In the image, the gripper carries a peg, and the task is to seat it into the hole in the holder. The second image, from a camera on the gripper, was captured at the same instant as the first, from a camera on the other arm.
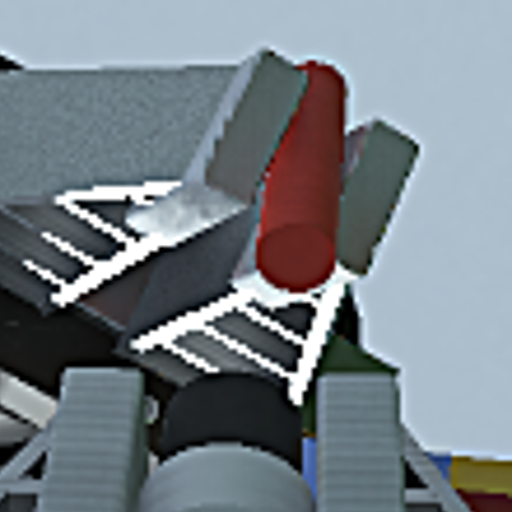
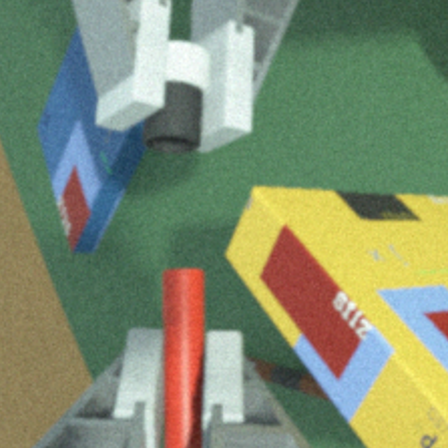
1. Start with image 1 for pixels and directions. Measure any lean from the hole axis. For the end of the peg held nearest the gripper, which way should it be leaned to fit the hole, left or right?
left

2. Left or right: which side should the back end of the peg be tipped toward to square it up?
Left

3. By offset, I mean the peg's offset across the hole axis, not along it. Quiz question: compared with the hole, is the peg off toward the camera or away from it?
Toward it

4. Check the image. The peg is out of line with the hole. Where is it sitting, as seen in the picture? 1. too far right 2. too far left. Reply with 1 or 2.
1

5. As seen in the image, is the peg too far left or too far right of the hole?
Too far right
